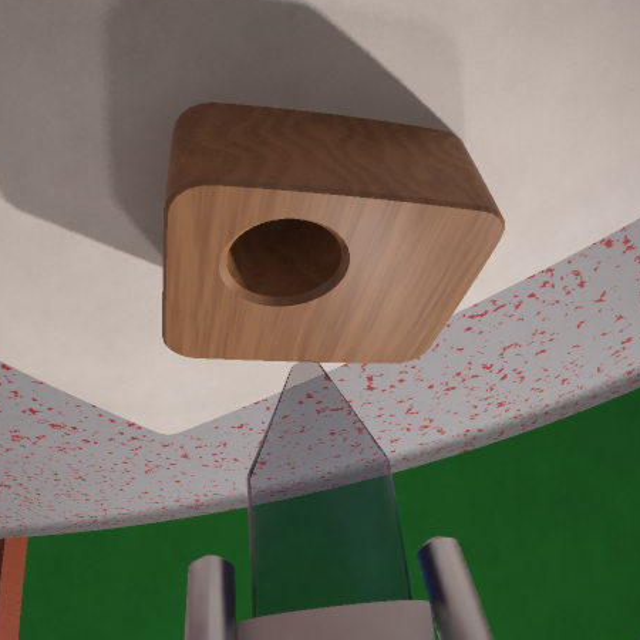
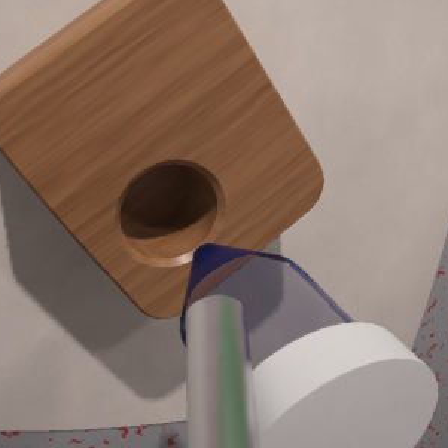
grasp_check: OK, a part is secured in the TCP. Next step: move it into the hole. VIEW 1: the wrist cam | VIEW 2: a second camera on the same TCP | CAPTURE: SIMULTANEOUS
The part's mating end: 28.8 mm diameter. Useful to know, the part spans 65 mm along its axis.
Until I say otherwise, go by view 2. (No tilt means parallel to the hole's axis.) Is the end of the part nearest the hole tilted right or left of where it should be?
right

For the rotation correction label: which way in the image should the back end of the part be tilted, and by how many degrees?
Right, 3°

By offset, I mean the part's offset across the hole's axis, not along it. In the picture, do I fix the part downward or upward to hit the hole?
Fix it downward in the picture.

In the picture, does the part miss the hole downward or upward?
It misses upward in the picture.

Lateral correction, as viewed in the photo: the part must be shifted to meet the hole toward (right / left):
Right

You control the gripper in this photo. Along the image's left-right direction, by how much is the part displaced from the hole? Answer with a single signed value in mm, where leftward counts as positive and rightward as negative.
+1.4 mm

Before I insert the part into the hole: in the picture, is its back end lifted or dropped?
Dropped

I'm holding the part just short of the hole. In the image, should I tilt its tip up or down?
Down
